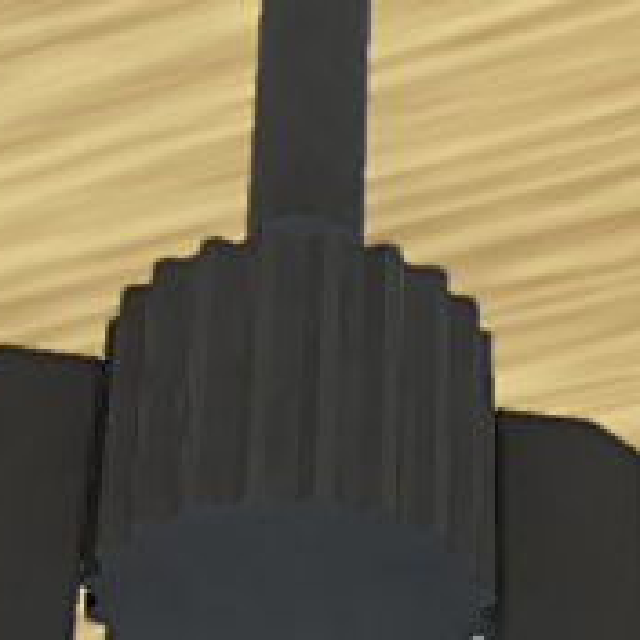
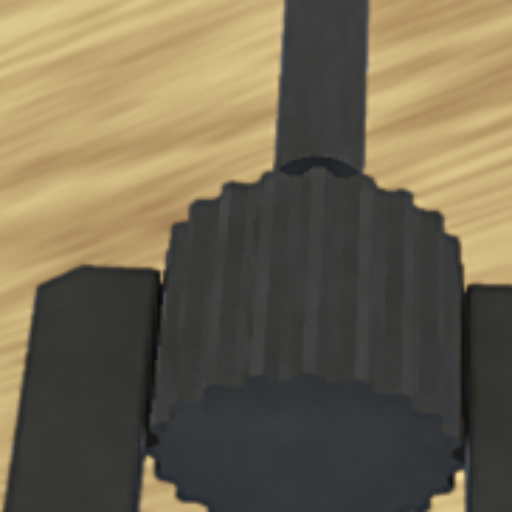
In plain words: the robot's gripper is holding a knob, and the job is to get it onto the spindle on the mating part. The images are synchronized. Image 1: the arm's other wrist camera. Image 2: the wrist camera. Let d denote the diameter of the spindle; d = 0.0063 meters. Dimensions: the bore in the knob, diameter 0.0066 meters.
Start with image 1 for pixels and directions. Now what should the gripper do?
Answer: It's lined up and straight, so push it straight on.

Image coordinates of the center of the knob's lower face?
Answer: [299, 348]

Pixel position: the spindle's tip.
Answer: [303, 252]

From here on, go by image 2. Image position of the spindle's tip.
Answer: [318, 185]

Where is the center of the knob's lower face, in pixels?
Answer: [314, 260]

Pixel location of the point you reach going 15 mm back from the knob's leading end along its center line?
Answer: [304, 458]

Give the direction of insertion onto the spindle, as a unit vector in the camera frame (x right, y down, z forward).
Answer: [0.03, -0.78, 0.63]

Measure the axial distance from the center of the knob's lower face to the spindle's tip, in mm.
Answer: 6.2 mm

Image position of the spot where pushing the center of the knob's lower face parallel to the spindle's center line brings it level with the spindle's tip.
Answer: [318, 185]

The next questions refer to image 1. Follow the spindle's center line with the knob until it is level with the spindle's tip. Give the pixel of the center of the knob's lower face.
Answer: [303, 252]
